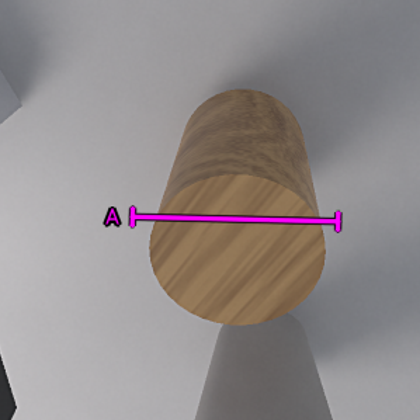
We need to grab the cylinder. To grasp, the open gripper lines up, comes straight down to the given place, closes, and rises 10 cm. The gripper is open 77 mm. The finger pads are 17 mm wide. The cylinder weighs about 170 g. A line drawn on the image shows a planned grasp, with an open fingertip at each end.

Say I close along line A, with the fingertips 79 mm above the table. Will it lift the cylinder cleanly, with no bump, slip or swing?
Yes
